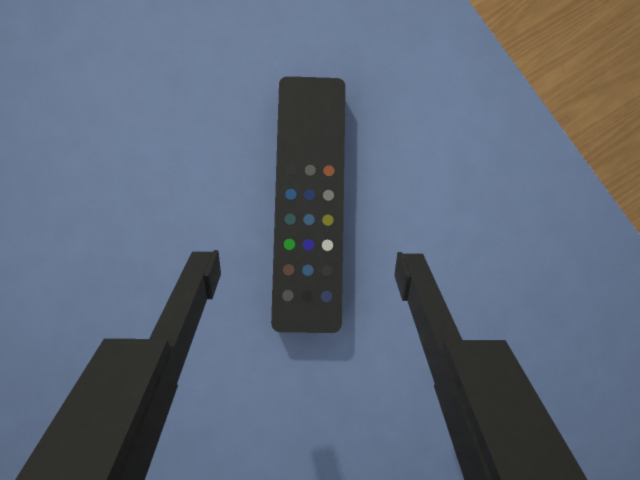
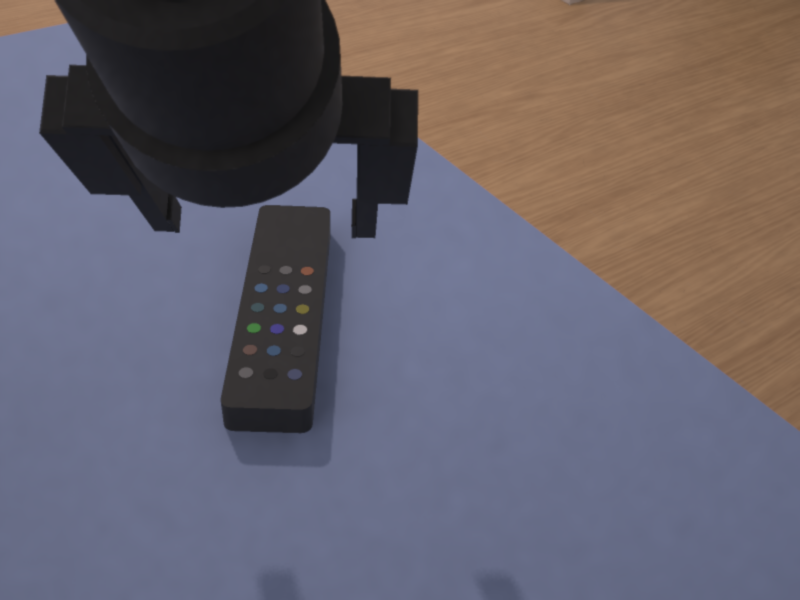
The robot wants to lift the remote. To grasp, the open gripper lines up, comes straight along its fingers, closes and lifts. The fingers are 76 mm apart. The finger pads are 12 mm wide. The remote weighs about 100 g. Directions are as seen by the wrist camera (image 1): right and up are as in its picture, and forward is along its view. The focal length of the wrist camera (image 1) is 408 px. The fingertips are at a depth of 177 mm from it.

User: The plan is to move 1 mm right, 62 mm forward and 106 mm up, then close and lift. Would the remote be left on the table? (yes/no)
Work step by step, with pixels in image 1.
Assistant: Open fingertips: (247, 75) and (376, 78)
Their height above the table: 45 mm
Way in: clear.
Between the pads: nothing. They close 30 mm short of it.
Answer: yes
